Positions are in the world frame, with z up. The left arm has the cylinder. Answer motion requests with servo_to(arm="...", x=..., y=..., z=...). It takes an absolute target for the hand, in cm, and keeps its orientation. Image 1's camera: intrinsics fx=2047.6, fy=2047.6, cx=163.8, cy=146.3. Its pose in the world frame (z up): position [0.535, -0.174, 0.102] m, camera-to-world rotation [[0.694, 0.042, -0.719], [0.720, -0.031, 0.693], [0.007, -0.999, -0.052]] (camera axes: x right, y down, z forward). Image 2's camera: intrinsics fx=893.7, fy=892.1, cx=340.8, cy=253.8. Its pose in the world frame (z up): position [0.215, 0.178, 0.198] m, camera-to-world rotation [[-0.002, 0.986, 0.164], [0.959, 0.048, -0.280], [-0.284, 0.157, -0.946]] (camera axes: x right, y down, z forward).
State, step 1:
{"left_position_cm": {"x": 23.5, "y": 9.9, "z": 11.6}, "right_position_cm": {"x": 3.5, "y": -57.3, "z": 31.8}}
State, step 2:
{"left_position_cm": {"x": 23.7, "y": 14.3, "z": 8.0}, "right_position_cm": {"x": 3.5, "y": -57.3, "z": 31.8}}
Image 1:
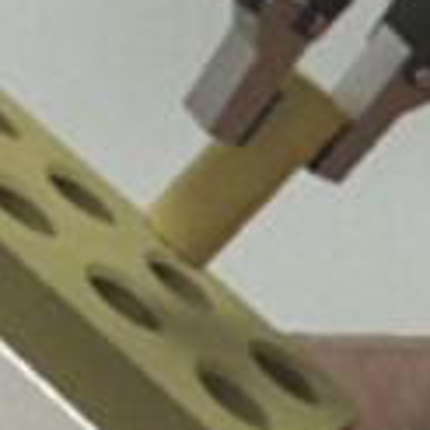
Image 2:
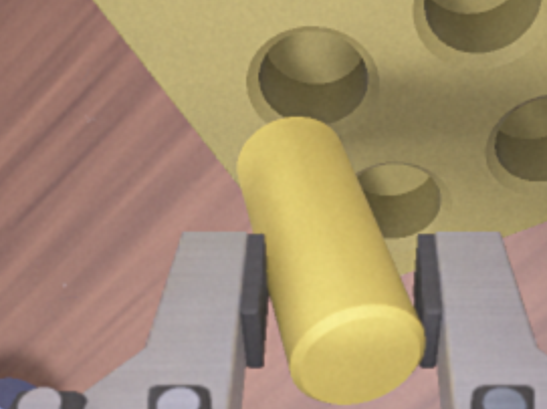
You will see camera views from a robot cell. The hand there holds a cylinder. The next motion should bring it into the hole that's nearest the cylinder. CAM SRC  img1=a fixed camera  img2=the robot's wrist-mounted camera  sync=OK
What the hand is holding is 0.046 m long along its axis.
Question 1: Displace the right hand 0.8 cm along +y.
servo_to(arm="right", x=3.5, y=-56.5, z=31.8)
